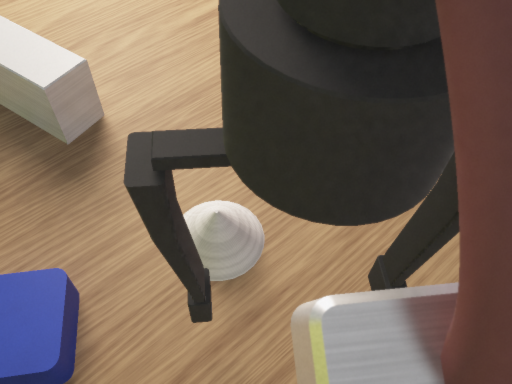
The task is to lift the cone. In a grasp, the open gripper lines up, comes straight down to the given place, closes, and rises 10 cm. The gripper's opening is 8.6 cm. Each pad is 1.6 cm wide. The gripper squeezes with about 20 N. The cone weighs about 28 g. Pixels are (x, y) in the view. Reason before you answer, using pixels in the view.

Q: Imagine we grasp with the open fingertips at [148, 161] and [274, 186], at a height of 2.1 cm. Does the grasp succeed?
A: Way in: clear.
Between the pads: nothing. They close 1.6 cm to the side of it.
Answer: No
